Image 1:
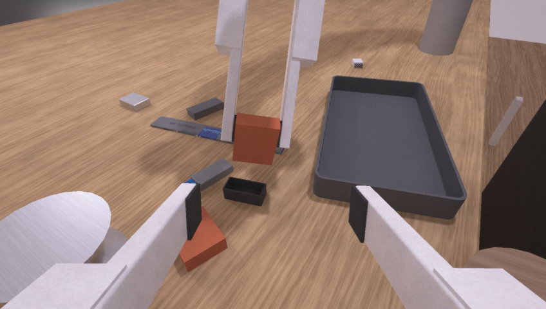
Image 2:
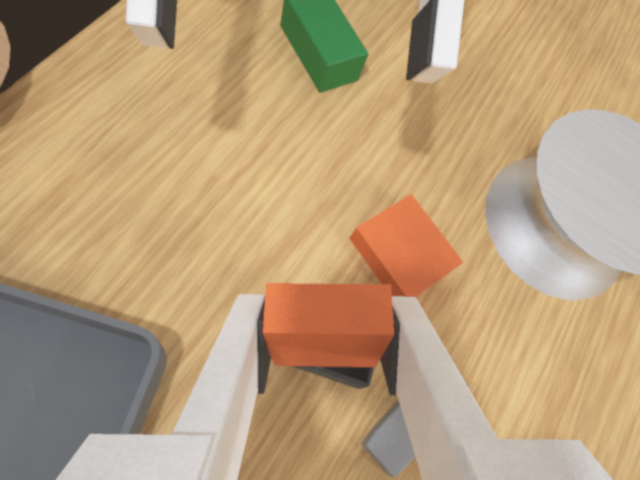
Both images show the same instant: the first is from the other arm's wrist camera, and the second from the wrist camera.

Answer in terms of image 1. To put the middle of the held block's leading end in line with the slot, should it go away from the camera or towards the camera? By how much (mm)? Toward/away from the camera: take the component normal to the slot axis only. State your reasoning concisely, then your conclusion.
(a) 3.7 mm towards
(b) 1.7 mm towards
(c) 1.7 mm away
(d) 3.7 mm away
Image 1: leading end at (252, 157), slot at (244, 186)
Image 2: leading end at (325, 345), slot at (331, 351)
Let g be the gap along the axis, d the offset away from image 1's camera, and s the offset to the right in image 1
s ≈ 8.9 mm
In image 1 it looks 22.0 mm out along the axis: 0.7 g + 0.71 d - 0.02 s = 22.0
In image 2 it looks -2.6 mm across the axis (down is positive): 0.89 d - 0.46 s = -2.6
Solving: g = 30.0 mm, d = 1.7 mm
So: b
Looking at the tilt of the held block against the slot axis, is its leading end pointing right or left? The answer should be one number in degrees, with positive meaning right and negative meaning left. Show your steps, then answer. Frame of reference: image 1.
Leading end at (252, 157)
30 mm back along its center line: (257, 128)
If it were straight, that would be at (250, 126)
The difference has a component of 6.7 px right
At about 1.37 px/mm, that's 6.7 / 1.37 = 4.9 mm
Its tail end leans asin(4.9 / 30) = 9° that way, so its leading end points left
So: -9
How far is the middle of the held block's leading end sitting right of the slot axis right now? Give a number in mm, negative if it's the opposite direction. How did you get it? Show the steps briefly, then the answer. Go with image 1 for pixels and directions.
Leading end at (252, 157), slot at (244, 186)
Gap along the axis ≈ 30.0 mm
Pushed straight in, it lands at (254, 183)
Its miss has a component of 10.3 px right
Scale that way ≈ 1.16 px/mm
Offset = 10.3 / 1.16 = 8.9 mm
So: 8.9
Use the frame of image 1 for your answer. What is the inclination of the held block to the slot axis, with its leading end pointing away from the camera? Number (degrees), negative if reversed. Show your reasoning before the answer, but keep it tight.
Leading end at (252, 157)
30 mm back along its center line: (257, 128)
If it were straight, that would be at (250, 126)
The difference has a component of 2.6 px towards the camera
At about 0.76 px/mm, that's 2.6 / 0.76 = 3.4 mm
Its tail end leans asin(3.4 / 30) = 7° that way, so its leading end points away from the camera
So: 7
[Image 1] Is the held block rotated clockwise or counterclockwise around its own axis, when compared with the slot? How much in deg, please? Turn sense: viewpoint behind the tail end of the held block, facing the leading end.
counterclockwise, 16°
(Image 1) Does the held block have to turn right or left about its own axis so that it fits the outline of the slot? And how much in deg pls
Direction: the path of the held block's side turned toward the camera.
left, 16°
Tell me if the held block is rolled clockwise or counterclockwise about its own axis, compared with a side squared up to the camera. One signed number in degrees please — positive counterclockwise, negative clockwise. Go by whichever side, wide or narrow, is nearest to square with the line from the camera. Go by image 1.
4
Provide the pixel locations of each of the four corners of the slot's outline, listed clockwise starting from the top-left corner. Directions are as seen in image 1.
(230, 177), (264, 184), (259, 195), (224, 188)
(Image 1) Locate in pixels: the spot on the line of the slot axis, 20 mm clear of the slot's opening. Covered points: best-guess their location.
(242, 169)
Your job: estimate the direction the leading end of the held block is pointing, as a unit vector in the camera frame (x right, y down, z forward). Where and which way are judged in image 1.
[-0.16, 0.70, 0.69]
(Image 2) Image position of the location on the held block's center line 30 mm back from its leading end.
(327, 317)
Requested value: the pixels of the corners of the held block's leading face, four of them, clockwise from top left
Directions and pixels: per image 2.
(276, 325), (374, 326), (375, 367), (274, 365)
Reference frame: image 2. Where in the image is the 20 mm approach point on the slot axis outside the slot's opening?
(344, 343)
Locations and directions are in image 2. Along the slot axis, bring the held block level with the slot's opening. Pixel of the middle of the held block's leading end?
(309, 357)
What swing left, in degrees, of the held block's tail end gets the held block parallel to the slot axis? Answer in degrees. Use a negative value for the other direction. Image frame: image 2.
-10
